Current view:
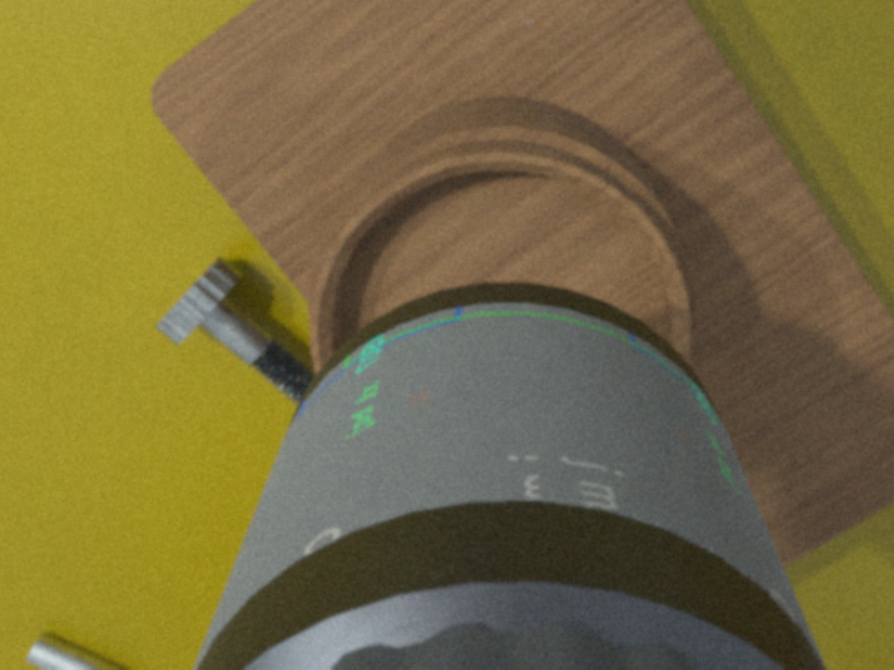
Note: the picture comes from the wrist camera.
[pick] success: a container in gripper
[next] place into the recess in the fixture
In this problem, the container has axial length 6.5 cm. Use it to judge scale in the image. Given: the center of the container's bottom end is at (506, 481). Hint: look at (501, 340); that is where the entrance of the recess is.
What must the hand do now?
Move the container 1.4 mm away from the camera. Then push it straight in.
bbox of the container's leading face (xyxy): [303, 293, 706, 648]
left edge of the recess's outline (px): (329, 338)
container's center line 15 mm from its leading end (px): (507, 564)
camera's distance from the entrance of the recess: 16.0 cm
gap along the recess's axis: 44.8 mm
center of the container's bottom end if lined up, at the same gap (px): (497, 492)
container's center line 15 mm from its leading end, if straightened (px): (505, 559)
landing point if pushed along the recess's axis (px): (507, 332)
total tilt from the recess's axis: 2°
